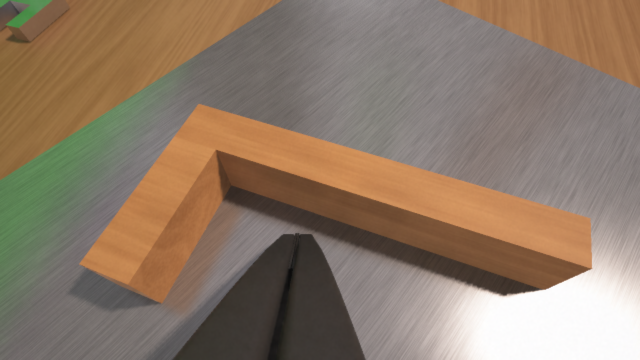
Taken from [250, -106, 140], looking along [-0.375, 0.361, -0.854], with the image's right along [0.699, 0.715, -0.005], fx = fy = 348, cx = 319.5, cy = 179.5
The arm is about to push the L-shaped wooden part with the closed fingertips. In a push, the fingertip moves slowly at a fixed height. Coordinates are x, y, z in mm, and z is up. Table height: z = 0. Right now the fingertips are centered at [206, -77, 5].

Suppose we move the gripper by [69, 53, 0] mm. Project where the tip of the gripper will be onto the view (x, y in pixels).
[516, 274]

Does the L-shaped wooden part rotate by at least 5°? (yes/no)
no
